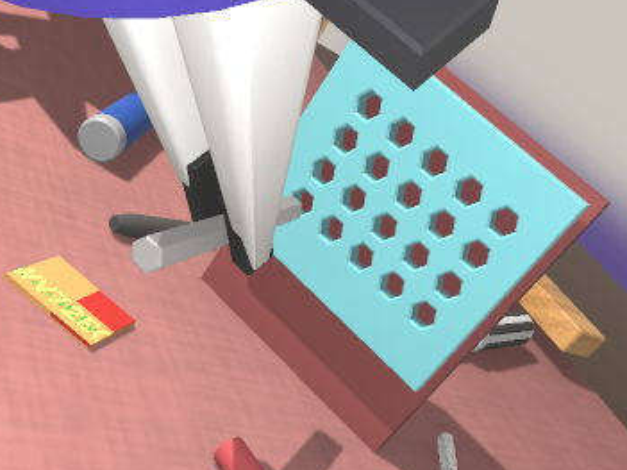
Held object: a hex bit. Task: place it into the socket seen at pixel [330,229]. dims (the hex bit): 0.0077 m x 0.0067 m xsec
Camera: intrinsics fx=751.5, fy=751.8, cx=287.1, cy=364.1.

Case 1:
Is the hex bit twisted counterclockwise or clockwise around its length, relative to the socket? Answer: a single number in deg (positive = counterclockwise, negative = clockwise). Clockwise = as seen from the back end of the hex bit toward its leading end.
0
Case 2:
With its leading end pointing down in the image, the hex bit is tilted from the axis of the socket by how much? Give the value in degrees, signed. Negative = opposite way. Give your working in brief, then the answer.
Leading end at (290, 208)
50 mm back along its center line: (208, 234)
If it were straight, that would be at (184, 214)
The difference has a component of 22.7 px down in the image
At about 4.5 px/mm, that's 22.7 / 4.5 = 5.0 mm
Its back end leans asin(5.0 / 50) = 6° that way, so its leading end points up in the image
Answer: -6
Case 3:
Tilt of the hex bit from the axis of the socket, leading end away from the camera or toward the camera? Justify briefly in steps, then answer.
Leading end at (290, 208)
50 mm back along its center line: (208, 234)
If it were straight, that would be at (184, 214)
The difference has a component of 20.4 px toward the camera
At about 3.58 px/mm, that's 20.4 / 3.58 = 5.7 mm
Its back end leans asin(5.7 / 50) = 7° that way, so its leading end points away from the camera
Answer: away
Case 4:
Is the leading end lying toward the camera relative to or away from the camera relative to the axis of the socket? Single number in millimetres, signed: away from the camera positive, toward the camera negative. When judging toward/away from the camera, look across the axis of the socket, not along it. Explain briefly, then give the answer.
Leading end at (290, 208), socket at (330, 229)
Gap along the axis ≈ 28.0 mm
Pushed straight in, it lands at (333, 206)
Its miss has a component of 4.7 px toward the camera
Scale that way ≈ 2.84 px/mm
Offset = 4.7 / 2.84 = 1.7 mm
Answer: -1.7
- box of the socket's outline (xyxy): [319, 216, 341, 242]
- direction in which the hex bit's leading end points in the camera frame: [0.37, -0.30, 0.88]
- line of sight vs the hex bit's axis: 23 degrees
